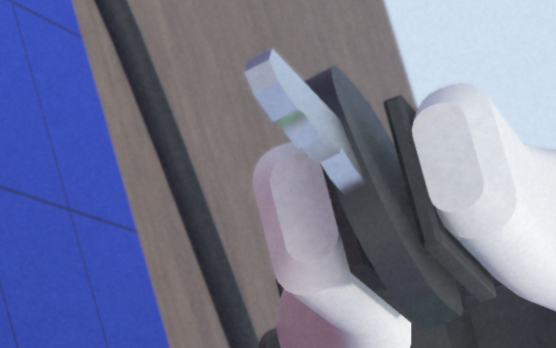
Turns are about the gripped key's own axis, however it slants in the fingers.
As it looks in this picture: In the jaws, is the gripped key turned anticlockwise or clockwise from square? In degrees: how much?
anticlockwise, 8°
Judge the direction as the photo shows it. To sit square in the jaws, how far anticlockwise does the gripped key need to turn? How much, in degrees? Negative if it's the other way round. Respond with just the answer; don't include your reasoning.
-8
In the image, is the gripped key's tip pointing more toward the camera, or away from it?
toward
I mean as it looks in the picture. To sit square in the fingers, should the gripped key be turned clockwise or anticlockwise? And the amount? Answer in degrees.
clockwise, 8°
